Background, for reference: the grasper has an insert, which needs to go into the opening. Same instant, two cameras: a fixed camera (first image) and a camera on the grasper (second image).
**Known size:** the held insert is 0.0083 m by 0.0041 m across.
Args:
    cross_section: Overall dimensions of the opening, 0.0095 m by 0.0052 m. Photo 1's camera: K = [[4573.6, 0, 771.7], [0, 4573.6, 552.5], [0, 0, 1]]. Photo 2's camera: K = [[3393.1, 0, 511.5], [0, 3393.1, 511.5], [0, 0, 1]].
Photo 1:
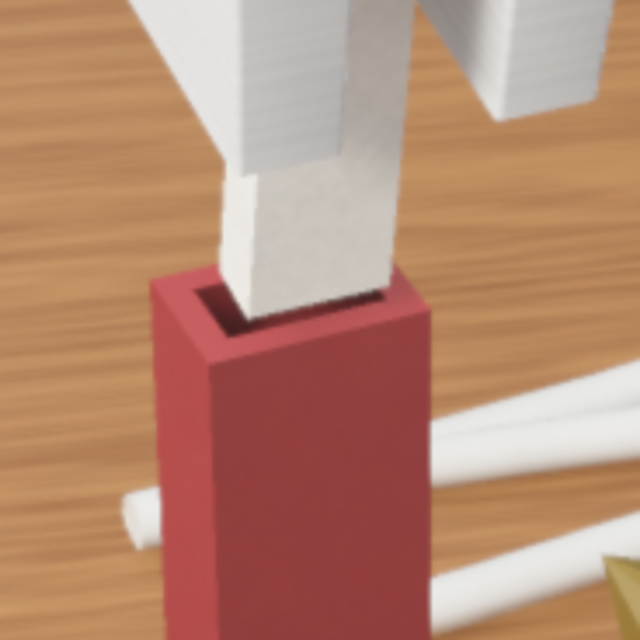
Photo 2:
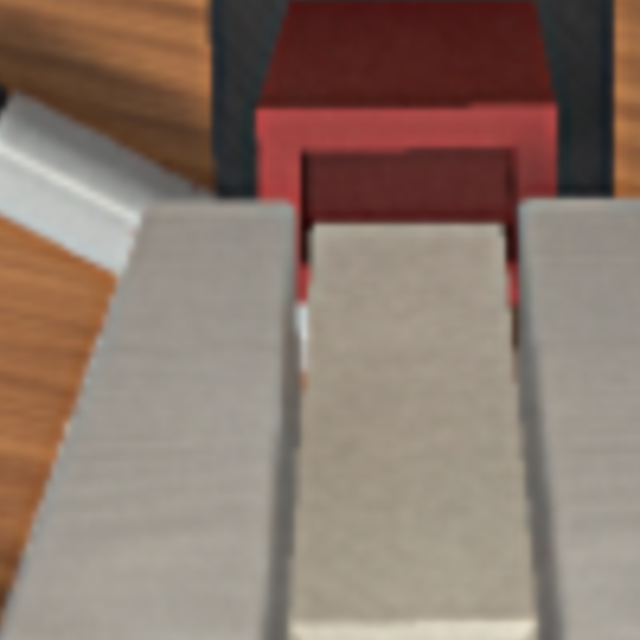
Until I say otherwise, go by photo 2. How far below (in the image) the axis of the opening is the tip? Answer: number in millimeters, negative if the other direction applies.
2.1
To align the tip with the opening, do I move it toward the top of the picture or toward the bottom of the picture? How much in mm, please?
2.1 mm up
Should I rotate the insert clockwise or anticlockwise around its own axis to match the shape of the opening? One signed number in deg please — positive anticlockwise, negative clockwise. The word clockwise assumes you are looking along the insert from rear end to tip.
0
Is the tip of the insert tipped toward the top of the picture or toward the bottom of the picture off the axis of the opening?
Up
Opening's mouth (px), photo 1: (290, 294)
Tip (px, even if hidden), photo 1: (304, 285)
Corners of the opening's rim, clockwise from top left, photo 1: (192, 289), (350, 251), (387, 299), (227, 338)
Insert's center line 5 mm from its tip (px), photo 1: (309, 216)
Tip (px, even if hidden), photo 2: (408, 262)
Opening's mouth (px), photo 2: (407, 206)
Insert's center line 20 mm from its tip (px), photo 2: (410, 449)
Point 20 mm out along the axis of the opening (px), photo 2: (403, 309)
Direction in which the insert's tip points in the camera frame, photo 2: [-0.03, -0.43, 0.90]
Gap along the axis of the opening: 2.0 mm
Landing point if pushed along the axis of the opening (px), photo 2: (408, 253)
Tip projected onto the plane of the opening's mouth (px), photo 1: (305, 314)
